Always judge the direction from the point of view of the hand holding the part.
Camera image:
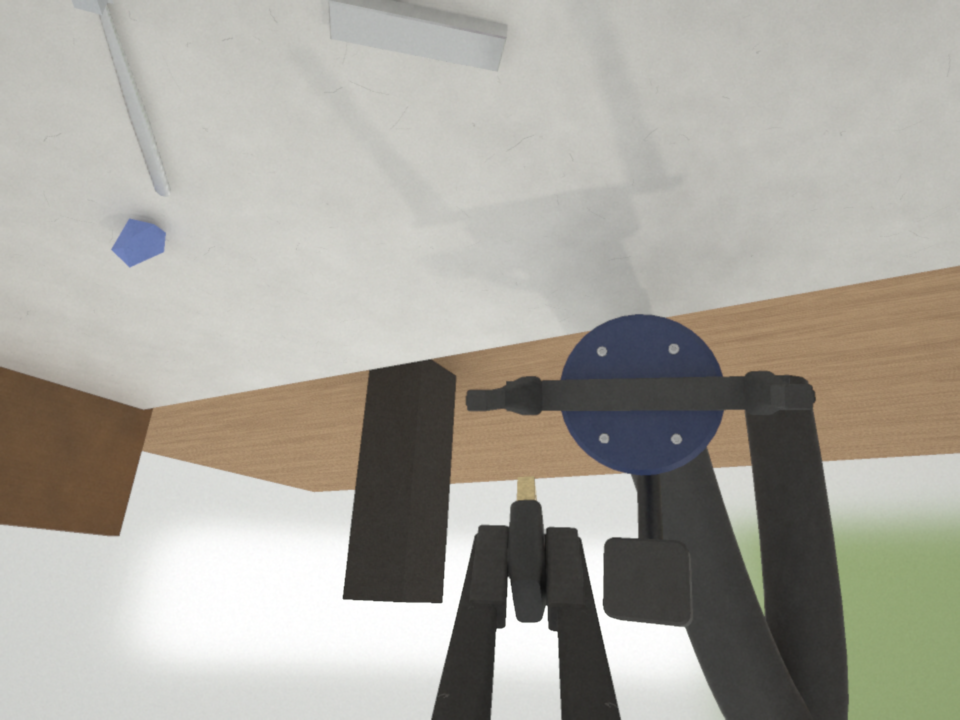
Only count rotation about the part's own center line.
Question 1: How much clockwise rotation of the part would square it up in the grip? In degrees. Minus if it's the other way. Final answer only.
6
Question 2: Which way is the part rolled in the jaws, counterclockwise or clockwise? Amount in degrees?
Counterclockwise, 6 degrees
